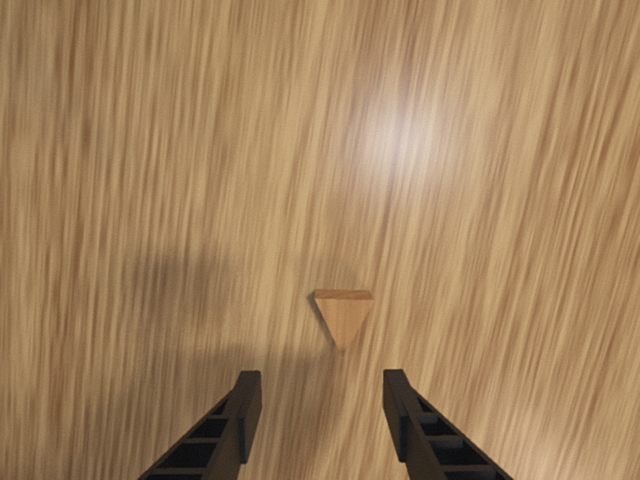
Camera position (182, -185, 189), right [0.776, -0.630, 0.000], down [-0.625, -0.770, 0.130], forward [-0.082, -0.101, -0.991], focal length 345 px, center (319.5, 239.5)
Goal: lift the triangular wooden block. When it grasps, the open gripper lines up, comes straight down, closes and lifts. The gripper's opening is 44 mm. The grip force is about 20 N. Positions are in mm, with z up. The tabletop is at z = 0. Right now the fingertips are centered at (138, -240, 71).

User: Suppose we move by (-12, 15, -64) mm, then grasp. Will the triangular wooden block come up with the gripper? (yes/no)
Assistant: no
